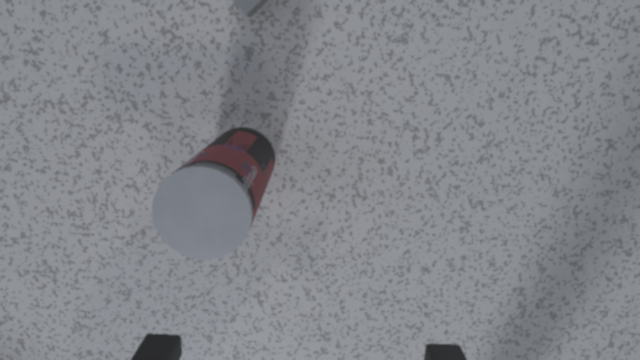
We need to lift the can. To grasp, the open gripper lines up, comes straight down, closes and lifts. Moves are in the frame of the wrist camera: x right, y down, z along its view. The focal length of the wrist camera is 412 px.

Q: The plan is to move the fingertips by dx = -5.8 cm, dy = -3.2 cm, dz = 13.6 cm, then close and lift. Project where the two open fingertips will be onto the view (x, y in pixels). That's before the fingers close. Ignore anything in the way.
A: [162, 206] and [277, 211]

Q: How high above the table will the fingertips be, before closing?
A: 9.7 cm

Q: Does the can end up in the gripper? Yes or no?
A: Yes
